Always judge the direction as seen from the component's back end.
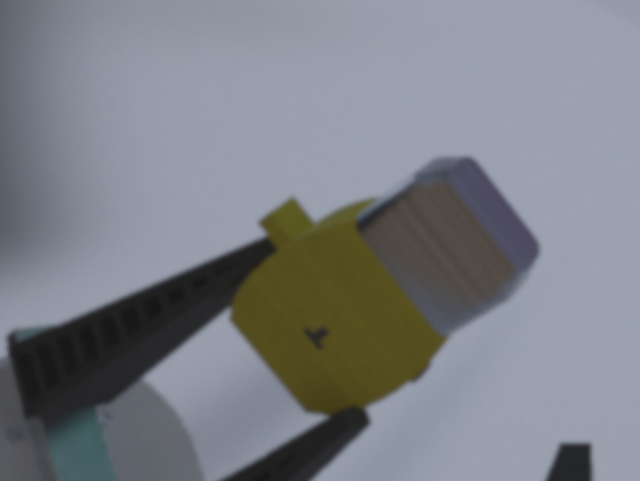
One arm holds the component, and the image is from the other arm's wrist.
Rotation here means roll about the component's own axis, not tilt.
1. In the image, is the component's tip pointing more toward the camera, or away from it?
toward
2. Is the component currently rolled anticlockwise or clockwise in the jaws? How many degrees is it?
27 deg clockwise
